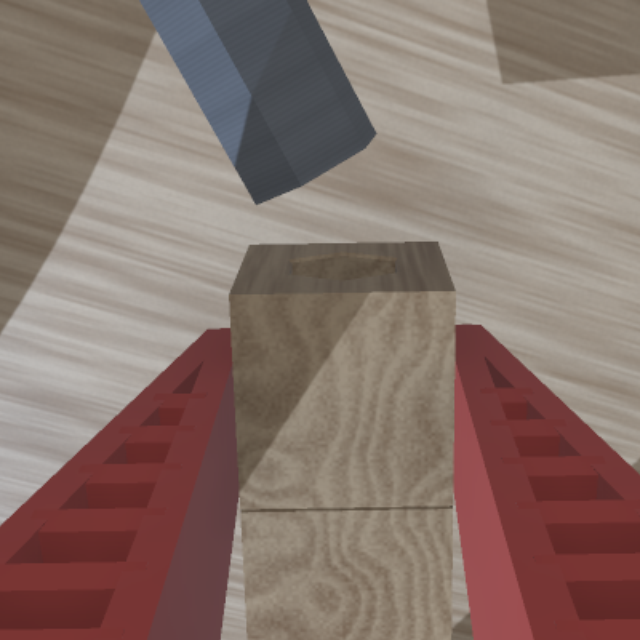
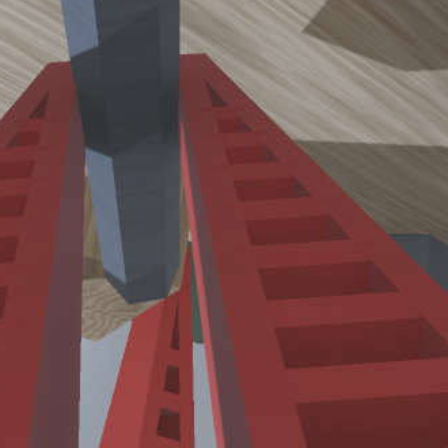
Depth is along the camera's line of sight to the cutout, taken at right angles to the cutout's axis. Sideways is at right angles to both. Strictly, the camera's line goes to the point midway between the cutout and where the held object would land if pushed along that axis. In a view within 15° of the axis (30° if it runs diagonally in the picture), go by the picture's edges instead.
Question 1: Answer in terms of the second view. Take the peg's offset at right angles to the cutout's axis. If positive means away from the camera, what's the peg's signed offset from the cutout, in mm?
-17.2 mm
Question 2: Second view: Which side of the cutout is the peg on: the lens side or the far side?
the lens side
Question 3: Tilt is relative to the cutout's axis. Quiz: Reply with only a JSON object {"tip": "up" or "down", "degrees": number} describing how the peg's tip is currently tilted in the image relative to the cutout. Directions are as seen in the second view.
{"tip": "down", "degrees": 22}
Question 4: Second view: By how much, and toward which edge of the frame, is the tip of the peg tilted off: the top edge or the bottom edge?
22° toward the bottom edge
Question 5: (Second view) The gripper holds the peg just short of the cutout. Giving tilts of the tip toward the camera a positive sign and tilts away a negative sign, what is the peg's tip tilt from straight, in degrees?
-17°
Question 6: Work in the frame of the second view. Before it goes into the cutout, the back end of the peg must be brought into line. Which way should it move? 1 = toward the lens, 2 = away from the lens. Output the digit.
2
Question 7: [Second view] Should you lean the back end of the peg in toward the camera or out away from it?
away
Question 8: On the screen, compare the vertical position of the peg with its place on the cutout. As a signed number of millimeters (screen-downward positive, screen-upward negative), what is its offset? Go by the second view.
+10.2 mm
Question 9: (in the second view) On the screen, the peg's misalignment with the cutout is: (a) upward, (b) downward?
(b) downward
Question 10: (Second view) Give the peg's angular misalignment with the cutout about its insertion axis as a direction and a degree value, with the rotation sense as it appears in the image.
clockwise 11 deg
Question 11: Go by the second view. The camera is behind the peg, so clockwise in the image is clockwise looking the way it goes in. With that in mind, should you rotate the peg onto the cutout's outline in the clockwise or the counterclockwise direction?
Rotate it in the counterclockwise direction.
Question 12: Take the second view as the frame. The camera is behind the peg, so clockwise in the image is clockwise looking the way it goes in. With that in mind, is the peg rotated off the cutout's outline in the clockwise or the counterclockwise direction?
It's rotated off in the clockwise direction.
